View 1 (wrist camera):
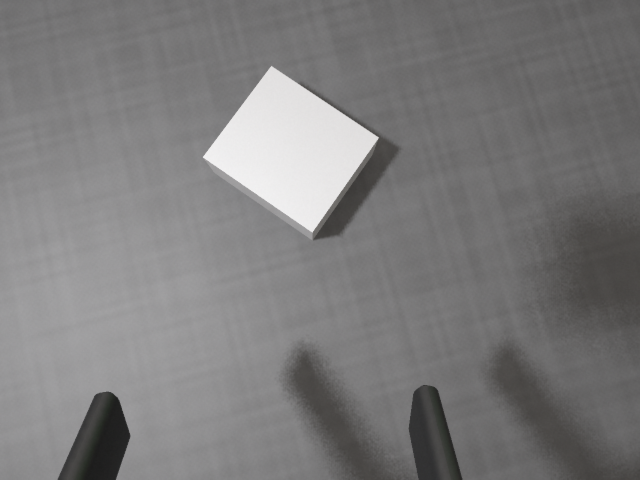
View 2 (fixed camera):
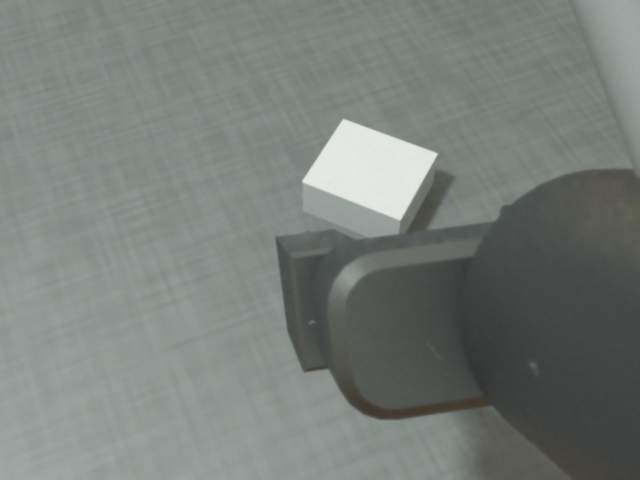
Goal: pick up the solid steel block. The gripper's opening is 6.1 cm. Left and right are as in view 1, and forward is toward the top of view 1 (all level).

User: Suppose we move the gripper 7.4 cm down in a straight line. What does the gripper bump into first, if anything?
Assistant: The table
